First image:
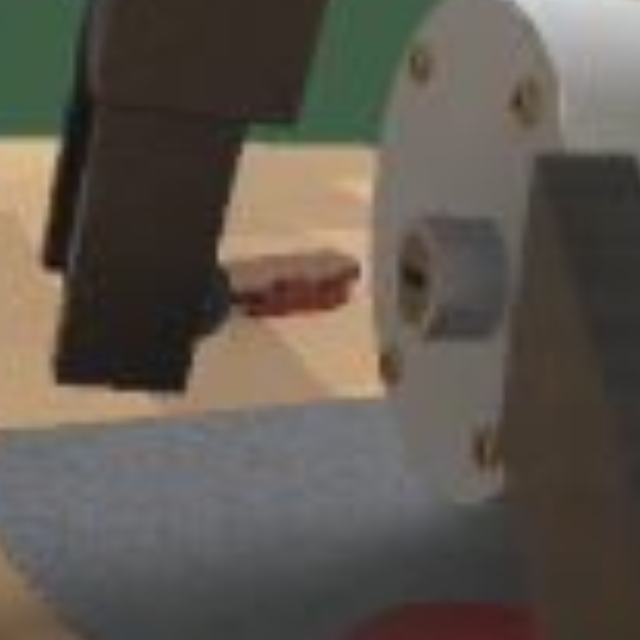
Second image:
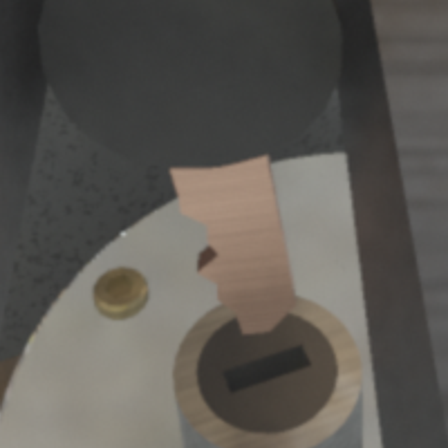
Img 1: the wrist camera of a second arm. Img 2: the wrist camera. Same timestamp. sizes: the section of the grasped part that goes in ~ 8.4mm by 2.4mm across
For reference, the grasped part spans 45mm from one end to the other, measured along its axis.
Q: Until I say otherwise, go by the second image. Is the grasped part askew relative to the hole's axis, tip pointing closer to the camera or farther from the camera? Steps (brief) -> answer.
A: If it were straight, the grasped part would be seen about 38° from end-on
It's seen about 43° from end-on
Its rear end leans 43 - 38 = 5° farther from the camera, so its tip points closer to the camera
=> closer
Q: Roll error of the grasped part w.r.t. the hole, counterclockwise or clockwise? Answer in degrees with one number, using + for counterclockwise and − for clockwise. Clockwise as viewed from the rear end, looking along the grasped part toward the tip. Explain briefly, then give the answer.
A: Across its tip, its midline runs from (243, 324) to (269, 321)
Matched to the hole, that would run from (243, 327) to (268, 318)
So it's rolled about 19° clockwise
=> -19
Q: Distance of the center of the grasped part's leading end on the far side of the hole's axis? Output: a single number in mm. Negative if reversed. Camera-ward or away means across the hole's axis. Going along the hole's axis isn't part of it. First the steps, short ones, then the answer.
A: The second image: tip at (256, 322), hole at (266, 368)
The first image: tip at (357, 268), hole at (414, 278)
Let g be the gap along the axis, d the offset away from the second image's camera, and s the offset to the right in the second image
s ≈ -0.6 mm
In the second image it looks 4.1 mm out along the axis: 0.59 g + 0.81 d = 4.1
In the first image it looks 8.5 mm out along the axis: 0.93 g + 0.18 d + 0.32 s = 8.5
Solving: g = 9.7 mm, d = -2.0 mm
=> -2.0
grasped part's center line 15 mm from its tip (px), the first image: (263, 278)
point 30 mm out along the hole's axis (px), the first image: (224, 276)
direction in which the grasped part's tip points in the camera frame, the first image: [0.95, -0.11, 0.29]
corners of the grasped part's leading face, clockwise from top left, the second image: (243, 314), (268, 311), (269, 331), (243, 334)
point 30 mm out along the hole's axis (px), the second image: (247, 152)
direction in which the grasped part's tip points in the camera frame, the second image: [0.17, 0.86, 0.48]
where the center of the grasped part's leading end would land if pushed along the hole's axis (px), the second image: (262, 385)
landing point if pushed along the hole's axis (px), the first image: (417, 269)
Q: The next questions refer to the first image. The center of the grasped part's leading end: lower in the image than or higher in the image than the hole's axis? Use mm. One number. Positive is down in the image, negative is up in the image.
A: -1.3
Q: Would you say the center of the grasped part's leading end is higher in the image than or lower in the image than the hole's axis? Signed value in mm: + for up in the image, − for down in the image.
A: 1.3
